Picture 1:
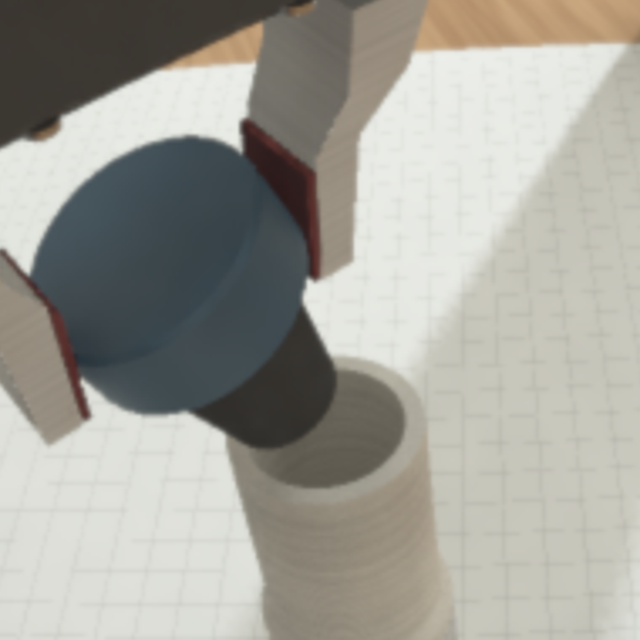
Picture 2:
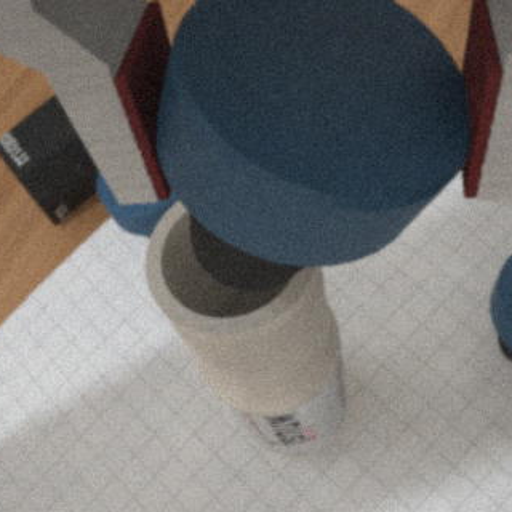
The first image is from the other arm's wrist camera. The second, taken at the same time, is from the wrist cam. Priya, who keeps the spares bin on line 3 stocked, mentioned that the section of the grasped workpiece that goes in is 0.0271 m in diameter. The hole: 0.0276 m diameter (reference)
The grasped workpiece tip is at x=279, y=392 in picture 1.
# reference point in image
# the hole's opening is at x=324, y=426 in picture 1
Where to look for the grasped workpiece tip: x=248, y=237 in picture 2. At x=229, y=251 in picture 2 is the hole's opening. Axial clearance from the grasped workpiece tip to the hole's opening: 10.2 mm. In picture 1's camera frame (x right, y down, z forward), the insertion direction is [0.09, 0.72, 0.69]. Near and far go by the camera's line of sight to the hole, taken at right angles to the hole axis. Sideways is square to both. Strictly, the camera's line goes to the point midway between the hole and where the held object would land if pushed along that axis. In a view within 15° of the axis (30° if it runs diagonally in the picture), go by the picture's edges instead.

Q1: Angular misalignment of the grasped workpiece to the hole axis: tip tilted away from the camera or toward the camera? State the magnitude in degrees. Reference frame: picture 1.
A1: Away, 11 degrees

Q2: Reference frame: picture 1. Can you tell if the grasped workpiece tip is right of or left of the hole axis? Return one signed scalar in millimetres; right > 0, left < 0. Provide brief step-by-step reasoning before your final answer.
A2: Tip at x=279, y=392, hole at x=324, y=426
Gap along the axis ≈ 10.2 mm
Pushed straight in, it lands at x=288, y=434
Its miss has a component of 37.3 px left
Scale that way ≈ 5.91 px/mm
Offset = 37.3 / 5.91 = 6.3 mm
So: -6.3

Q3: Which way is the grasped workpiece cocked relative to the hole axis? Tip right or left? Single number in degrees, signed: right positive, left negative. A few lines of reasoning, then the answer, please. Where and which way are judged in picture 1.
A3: Tip at x=279, y=392
30 mm back along its center line: x=187, y=296
If it were straight, that would be at x=248, y=249
The difference has a component of 68.2 px left
At about 6.85 px/mm, that's 68.2 / 6.85 = 10.0 mm
Its tail end leans asin(10.0 / 30) = 19° that way, so its tip points right
So: 19

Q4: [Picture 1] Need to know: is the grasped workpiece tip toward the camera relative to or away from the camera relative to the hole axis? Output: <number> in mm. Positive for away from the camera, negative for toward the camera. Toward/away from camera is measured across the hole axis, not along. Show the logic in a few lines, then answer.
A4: Picture 1: tip at x=279, y=392, hole at x=324, y=426
Picture 2: tip at x=248, y=237, hole at x=229, y=251
Let g be the gap along the axis, d the offset away from picture 1's camera, and s the offset to the right in picture 1
s ≈ -6.3 mm
In picture 1 it looks 6.7 mm out along the axis: 0.69 g + 0.72 d + 0.02 s = 6.7
In picture 2 it looks 1.0 mm out along the axis: 0.51 g - 0.51 d + 0.69 s = 1.0
Solving: g = 10.2 mm, d = -0.3 mm
So: -0.3

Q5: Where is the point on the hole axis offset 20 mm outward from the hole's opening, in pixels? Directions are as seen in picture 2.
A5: x=207, y=194

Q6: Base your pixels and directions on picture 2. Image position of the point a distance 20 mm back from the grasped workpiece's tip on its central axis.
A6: x=278, y=176

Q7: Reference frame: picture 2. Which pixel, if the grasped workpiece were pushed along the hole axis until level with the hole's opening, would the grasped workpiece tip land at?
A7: x=257, y=263
